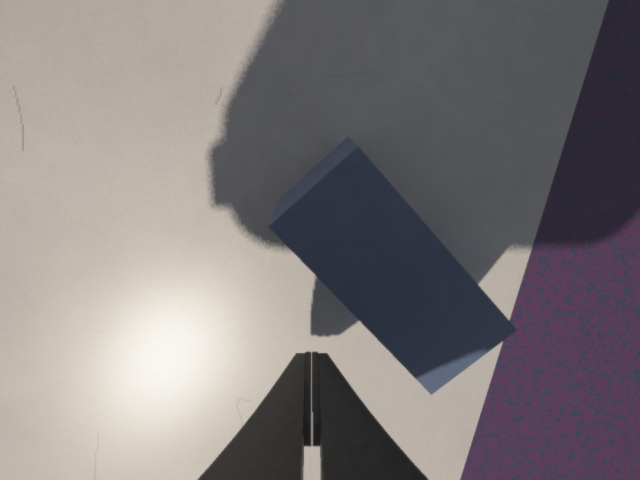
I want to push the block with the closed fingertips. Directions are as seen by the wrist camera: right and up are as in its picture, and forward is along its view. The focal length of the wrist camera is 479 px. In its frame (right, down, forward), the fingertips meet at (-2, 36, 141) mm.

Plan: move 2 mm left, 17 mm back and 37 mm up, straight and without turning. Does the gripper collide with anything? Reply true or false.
true

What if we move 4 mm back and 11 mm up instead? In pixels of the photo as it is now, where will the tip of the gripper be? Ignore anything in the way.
(311, 325)

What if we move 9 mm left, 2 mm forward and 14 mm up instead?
(281, 312)

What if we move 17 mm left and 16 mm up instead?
(252, 308)

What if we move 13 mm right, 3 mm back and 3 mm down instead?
(355, 373)

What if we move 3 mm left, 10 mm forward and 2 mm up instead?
(301, 346)
